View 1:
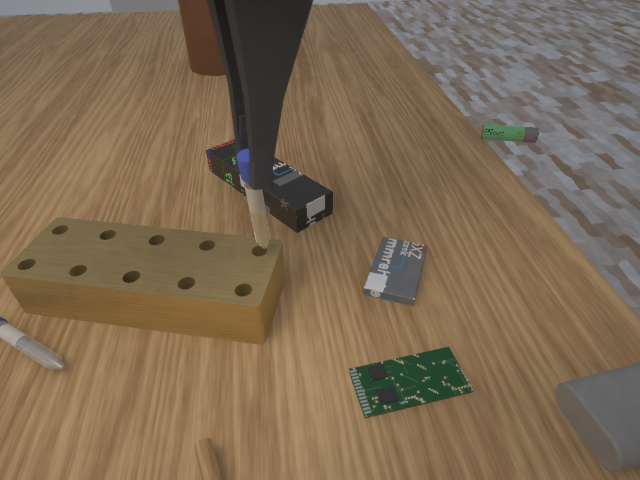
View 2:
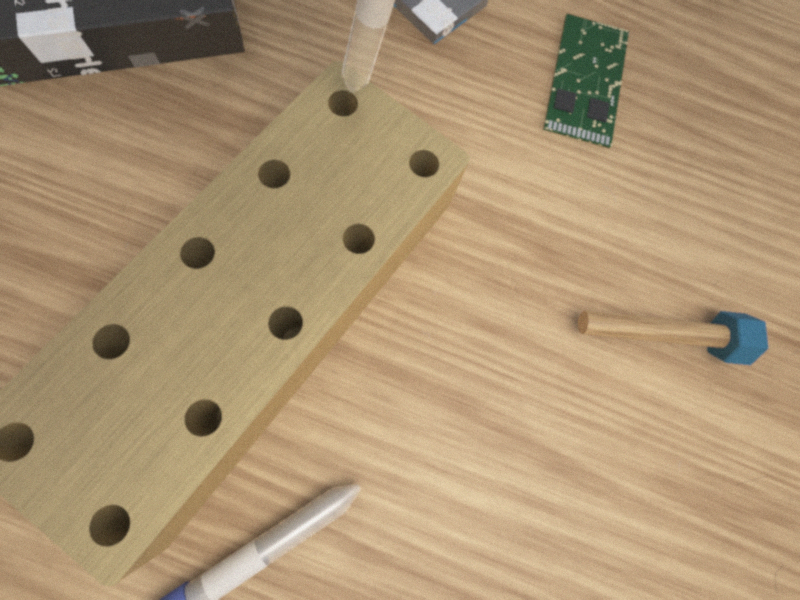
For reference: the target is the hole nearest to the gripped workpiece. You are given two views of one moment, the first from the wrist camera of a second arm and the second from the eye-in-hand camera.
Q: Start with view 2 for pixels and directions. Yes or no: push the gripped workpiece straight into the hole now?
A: No. Tilt the gripped workpiece's top 8 deg left and 6 deg farther from the camera, pivoting on its leading end. Move the gripped workpiece 2.9 mm left and 2.5 mm closer to the camera. Then slide it straight in.
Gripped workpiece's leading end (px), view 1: (264, 247)
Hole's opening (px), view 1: (259, 250)
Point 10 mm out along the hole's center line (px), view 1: (257, 237)
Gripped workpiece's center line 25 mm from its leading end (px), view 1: (259, 218)
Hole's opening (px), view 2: (343, 103)
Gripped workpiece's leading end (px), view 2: (352, 89)
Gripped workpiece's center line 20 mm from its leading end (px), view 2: (362, 48)
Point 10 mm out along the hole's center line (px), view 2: (342, 81)
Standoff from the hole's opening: 3.6 mm
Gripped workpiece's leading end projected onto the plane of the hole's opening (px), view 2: (352, 96)
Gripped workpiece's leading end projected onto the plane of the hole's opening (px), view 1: (265, 252)
